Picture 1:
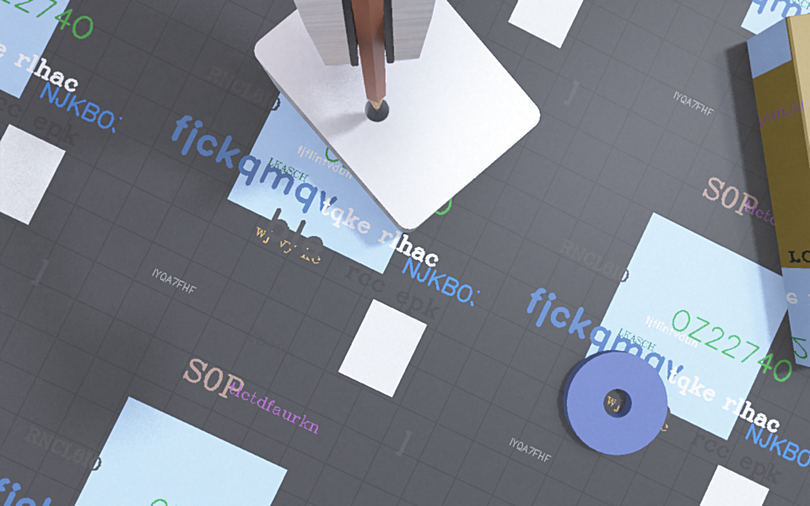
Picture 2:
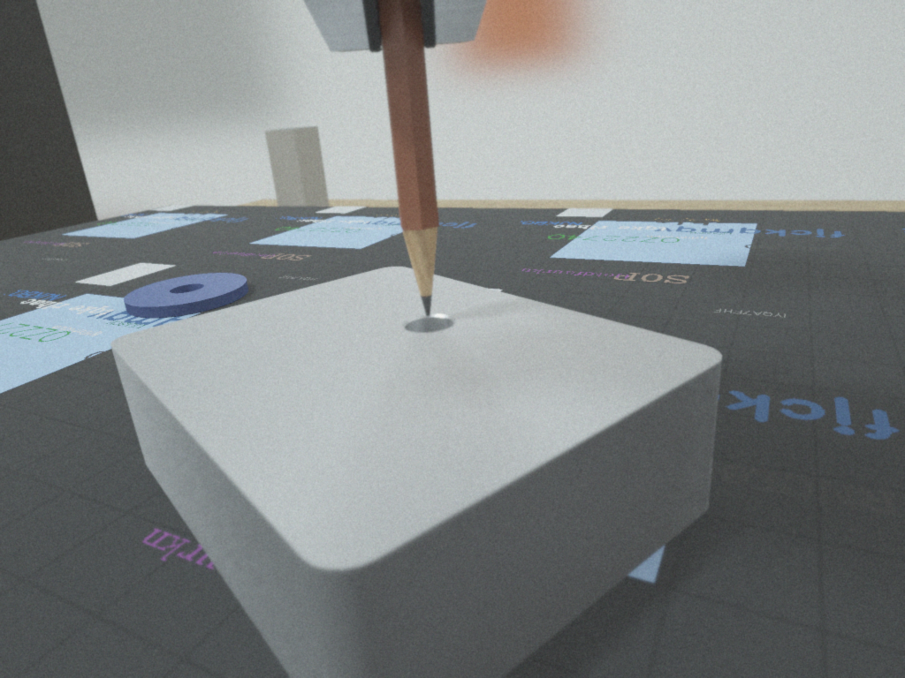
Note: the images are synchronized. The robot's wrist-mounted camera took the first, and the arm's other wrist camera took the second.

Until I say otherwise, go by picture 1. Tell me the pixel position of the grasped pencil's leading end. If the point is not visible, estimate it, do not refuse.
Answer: [377, 110]

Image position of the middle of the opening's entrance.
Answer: [376, 109]

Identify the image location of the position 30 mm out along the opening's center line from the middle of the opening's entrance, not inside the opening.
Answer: [373, 71]

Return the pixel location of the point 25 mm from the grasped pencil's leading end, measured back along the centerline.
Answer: [374, 79]

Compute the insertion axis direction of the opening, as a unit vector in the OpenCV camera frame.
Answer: [-0.03, 0.01, 1.00]

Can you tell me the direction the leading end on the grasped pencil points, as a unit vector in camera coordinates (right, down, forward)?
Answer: [-0.03, 0.01, 1.00]

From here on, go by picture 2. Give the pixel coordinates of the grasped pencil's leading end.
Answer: [428, 315]

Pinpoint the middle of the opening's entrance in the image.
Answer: [429, 323]

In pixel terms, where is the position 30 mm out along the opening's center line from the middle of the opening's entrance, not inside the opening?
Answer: [413, 150]

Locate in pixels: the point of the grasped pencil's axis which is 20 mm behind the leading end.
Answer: [417, 204]

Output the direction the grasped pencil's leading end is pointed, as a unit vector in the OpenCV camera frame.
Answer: [0.07, 0.93, 0.36]

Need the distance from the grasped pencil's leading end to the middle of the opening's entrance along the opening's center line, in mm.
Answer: 1.2

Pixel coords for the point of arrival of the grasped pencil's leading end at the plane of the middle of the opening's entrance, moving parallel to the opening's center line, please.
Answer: [428, 321]

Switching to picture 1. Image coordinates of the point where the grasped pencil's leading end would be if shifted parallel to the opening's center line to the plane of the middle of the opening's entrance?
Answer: [377, 111]

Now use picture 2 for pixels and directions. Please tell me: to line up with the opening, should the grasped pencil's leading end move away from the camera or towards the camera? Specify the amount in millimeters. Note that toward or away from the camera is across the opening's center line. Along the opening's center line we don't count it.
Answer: 0.8 mm towards

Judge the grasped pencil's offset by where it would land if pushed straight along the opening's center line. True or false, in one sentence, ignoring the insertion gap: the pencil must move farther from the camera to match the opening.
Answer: False, it must not move farther from the camera.

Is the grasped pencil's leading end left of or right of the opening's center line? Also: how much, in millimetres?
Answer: 0.1 mm left
